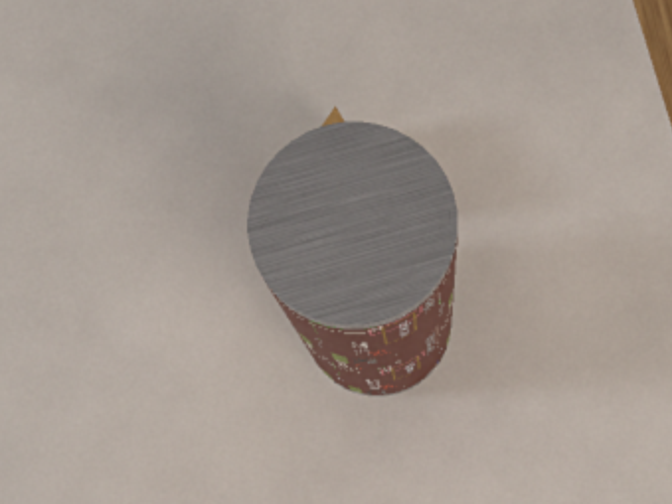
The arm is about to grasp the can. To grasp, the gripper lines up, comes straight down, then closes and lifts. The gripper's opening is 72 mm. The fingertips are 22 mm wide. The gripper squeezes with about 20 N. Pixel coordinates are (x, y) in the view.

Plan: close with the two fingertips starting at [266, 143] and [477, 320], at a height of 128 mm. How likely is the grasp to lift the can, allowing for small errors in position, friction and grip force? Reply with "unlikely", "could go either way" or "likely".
likely
